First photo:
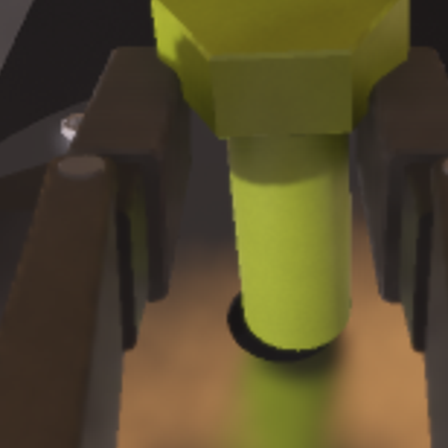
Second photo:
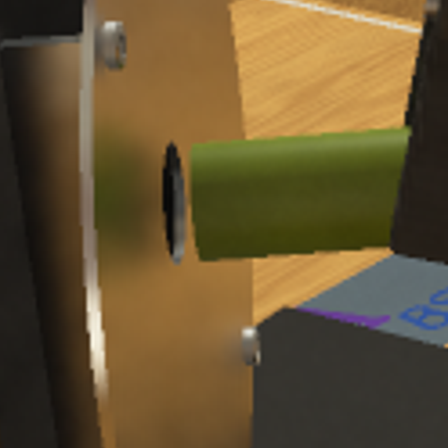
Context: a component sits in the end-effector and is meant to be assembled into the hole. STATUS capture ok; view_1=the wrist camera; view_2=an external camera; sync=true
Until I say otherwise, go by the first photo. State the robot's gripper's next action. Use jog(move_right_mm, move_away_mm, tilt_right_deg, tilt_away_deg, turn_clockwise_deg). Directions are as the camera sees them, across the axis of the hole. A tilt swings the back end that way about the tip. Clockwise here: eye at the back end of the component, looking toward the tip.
jog(-2.4, 1.1, 3, 0, 0)
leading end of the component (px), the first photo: [297, 306]
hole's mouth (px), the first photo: [282, 317]
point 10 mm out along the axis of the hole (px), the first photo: [282, 274]
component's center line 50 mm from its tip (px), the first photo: [282, 45]
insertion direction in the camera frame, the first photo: [0.02, 0.81, 0.58]
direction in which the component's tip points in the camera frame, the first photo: [0.07, 0.81, 0.58]
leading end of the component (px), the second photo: [198, 202]
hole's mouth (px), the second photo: [174, 203]
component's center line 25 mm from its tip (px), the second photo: [371, 189]
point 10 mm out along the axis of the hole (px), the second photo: [242, 199]
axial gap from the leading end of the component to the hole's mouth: 3.9 mm
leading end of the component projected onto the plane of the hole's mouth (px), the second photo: [171, 203]
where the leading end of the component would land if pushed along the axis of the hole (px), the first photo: [297, 323]

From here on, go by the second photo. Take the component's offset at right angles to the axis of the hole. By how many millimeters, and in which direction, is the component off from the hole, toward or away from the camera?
2.6 mm toward the camera
